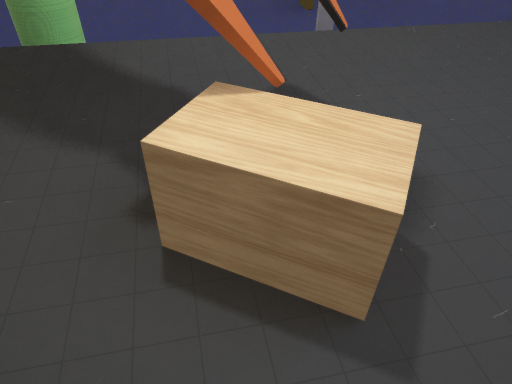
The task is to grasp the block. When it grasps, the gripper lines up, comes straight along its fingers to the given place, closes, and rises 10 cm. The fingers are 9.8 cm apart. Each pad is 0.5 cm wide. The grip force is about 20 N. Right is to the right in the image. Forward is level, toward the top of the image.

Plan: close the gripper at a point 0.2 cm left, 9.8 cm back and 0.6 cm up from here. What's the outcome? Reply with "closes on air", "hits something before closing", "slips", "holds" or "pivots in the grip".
closes on air
